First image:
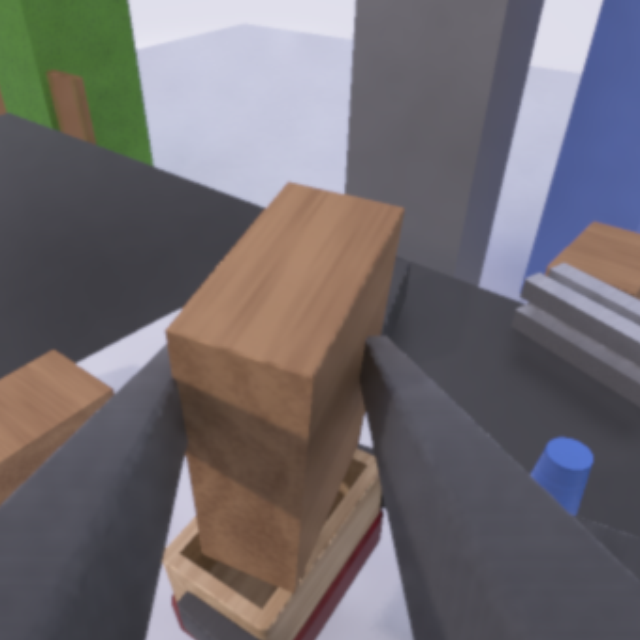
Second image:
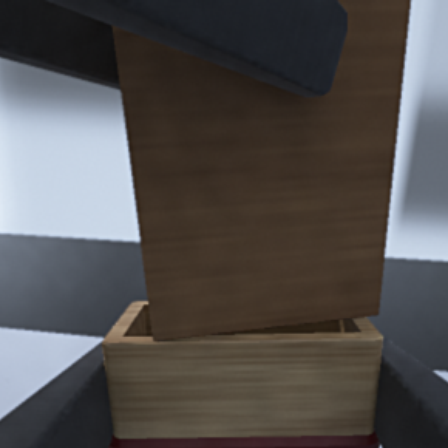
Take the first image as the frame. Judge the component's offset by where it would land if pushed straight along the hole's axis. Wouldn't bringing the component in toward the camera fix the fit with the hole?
Yes
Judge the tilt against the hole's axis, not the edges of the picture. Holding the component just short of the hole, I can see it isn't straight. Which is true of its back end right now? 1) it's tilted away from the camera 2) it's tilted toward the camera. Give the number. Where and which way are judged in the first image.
2
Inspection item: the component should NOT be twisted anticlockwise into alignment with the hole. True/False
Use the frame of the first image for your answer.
True
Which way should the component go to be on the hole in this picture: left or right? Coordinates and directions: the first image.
left
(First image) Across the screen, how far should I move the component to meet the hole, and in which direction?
2.4 mm to the left
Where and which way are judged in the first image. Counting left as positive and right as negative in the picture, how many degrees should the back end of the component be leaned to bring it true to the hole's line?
3.5°
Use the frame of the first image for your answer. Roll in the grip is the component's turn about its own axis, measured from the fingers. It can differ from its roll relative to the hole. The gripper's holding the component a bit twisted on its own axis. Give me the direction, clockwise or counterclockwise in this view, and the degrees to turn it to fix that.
Counterclockwise, 23.4°
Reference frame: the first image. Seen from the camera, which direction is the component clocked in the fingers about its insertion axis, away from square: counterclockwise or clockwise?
clockwise
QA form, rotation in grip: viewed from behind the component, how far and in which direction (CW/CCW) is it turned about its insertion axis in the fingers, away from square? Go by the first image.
23.4° CW
